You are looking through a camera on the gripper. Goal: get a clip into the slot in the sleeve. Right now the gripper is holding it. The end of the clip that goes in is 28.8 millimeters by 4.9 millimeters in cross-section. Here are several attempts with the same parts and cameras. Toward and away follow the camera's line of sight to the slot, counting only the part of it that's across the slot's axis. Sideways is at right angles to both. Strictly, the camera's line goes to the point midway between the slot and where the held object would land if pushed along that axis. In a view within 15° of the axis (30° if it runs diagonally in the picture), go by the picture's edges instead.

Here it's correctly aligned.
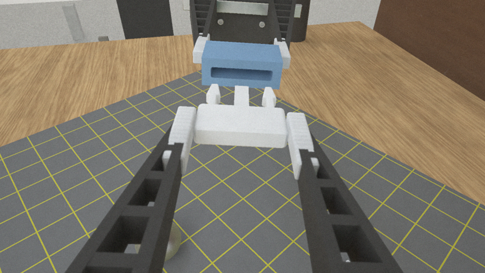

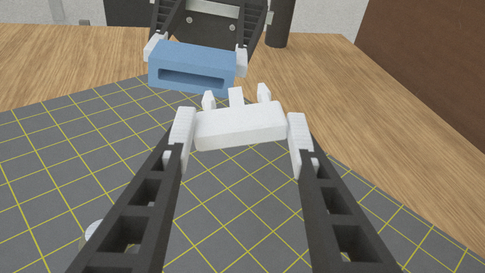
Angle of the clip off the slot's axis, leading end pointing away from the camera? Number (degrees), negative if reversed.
2
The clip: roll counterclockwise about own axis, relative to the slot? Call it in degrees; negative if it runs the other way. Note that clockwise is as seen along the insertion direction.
17
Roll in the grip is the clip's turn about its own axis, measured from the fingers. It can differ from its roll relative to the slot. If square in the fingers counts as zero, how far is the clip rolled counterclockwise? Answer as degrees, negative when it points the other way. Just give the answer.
10
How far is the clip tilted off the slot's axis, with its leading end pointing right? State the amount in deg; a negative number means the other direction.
-4

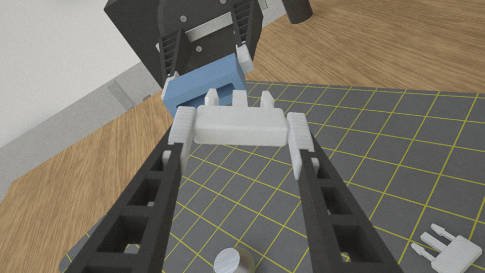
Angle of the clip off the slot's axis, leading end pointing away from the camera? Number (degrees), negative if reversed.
3
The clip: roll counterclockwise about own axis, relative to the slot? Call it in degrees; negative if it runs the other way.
-26
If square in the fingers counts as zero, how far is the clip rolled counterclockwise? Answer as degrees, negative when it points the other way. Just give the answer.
0
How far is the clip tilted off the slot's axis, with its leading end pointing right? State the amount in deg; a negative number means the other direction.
2

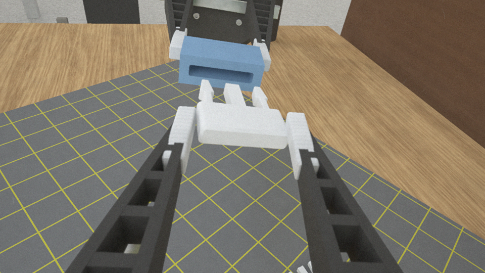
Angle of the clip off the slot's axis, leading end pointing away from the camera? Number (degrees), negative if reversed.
-2
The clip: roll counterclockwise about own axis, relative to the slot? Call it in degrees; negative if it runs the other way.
-4
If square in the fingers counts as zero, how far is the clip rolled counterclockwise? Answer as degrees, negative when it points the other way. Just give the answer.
-11
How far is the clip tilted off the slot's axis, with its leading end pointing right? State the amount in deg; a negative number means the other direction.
-7

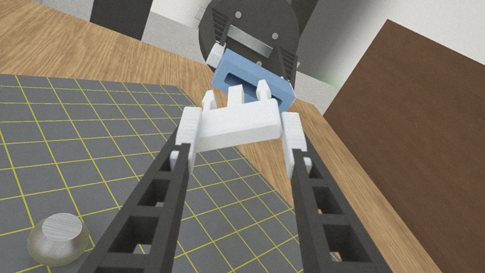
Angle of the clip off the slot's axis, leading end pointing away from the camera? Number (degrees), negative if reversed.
-9
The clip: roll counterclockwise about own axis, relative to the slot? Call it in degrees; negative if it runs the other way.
41
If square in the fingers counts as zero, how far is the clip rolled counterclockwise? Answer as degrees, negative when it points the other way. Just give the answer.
16
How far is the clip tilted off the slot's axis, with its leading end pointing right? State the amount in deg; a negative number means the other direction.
0

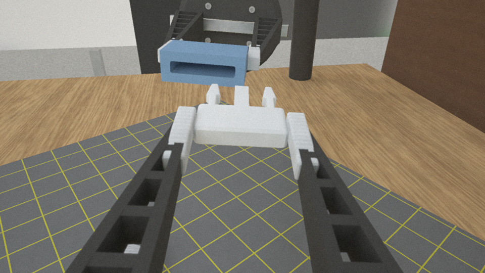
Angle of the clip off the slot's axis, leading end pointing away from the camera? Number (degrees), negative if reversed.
-7
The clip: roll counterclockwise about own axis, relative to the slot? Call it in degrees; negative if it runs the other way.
0
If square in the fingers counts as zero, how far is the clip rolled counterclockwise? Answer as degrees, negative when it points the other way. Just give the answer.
0
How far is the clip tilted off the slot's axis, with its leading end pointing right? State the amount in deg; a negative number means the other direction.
-6

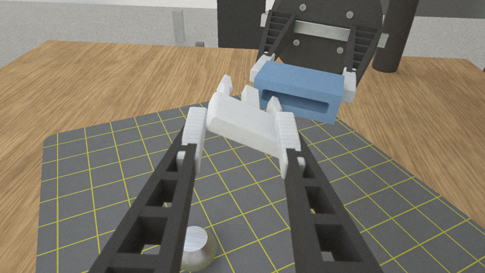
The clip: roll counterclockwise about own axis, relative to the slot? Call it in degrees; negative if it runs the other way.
-22
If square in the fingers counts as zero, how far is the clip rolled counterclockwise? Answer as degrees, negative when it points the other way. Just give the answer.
-23
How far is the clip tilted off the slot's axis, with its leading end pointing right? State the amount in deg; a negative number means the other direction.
-17

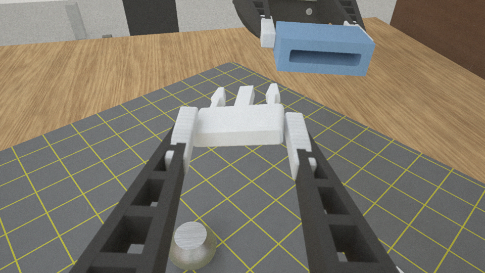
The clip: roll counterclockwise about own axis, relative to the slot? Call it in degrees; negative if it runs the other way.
12
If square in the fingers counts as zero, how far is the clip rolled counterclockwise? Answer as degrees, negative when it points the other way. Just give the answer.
12
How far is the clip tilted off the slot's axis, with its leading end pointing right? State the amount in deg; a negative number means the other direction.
8
